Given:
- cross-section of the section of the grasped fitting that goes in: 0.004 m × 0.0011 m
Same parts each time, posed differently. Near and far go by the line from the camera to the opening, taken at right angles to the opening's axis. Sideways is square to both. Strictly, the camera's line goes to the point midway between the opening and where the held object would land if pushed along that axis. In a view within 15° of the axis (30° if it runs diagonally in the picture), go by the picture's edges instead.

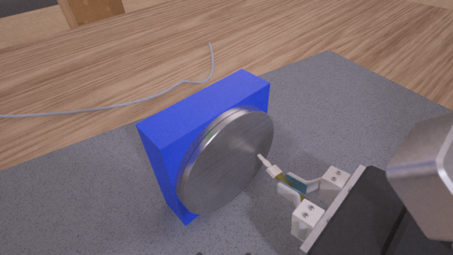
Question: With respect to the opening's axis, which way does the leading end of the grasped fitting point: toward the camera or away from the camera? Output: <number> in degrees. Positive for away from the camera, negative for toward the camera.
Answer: -5
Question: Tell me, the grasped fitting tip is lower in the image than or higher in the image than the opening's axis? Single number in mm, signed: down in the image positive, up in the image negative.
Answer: -6.0
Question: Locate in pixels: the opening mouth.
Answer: (250, 156)
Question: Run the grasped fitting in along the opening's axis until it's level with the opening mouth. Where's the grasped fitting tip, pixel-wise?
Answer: (256, 153)

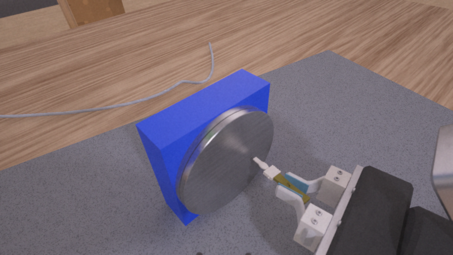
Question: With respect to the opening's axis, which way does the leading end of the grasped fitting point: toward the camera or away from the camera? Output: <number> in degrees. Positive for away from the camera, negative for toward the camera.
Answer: 1
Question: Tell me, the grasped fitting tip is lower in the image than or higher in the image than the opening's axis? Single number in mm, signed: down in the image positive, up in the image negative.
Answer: -1.1
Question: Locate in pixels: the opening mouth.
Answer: (250, 156)
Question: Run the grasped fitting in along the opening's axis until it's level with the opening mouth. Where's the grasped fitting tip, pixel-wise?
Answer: (250, 155)

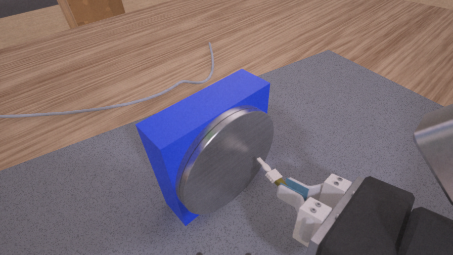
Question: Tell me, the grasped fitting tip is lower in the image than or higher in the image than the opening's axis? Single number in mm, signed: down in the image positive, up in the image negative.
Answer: -3.2
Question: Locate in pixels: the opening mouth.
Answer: (250, 156)
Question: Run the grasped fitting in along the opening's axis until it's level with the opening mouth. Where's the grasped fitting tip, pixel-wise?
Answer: (252, 154)

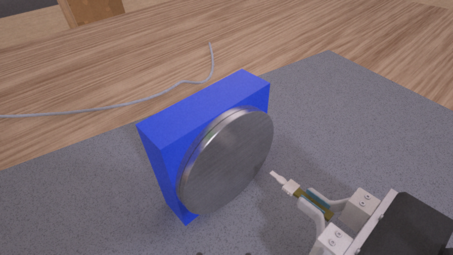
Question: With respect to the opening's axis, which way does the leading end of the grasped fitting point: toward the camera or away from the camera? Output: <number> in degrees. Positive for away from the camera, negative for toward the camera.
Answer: 0
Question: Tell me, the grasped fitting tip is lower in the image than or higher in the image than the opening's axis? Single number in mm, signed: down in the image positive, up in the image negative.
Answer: 0.0
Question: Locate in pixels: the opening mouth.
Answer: (250, 156)
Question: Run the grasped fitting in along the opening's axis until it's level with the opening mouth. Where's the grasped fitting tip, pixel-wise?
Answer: (250, 156)

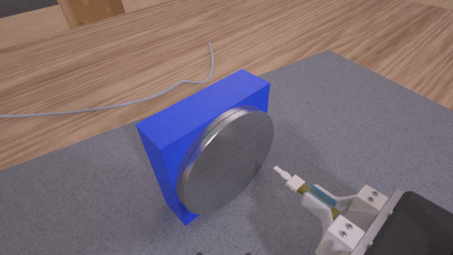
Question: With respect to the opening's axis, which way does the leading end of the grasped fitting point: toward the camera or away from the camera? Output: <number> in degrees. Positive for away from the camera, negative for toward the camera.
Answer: 1
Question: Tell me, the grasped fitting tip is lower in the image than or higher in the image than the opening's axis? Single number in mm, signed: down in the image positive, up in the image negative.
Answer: -5.6
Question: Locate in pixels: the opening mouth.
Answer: (250, 156)
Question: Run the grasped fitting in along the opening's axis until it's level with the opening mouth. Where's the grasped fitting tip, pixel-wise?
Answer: (251, 149)

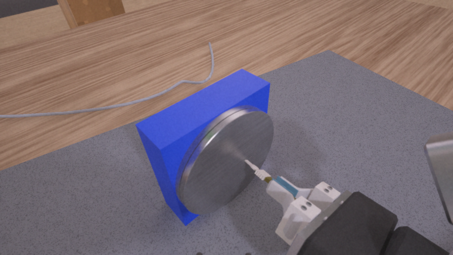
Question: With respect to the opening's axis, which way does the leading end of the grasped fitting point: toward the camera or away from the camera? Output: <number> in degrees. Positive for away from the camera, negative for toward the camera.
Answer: 2
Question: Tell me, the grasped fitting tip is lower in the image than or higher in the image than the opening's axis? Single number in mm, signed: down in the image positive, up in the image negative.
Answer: 5.5
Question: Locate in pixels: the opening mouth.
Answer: (250, 156)
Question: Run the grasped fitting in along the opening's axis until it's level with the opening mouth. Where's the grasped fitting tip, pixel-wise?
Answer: (245, 160)

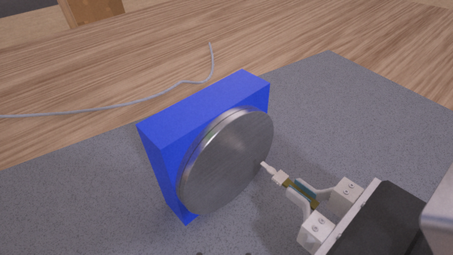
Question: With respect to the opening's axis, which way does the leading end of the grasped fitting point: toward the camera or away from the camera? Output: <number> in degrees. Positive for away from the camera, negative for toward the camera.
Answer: -4
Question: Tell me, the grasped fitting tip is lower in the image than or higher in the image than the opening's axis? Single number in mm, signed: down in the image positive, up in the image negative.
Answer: -1.8
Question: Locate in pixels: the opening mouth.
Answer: (250, 156)
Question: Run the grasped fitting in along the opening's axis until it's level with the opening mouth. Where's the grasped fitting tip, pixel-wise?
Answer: (252, 155)

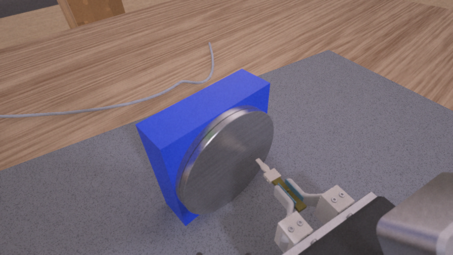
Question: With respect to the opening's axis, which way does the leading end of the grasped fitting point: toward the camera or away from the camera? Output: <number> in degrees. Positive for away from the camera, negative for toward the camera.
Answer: 7
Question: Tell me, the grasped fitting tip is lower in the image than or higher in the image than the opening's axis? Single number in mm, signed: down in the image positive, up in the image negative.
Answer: -1.8
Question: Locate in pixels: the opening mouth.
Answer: (250, 156)
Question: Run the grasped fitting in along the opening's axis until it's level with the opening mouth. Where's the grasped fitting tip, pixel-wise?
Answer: (250, 154)
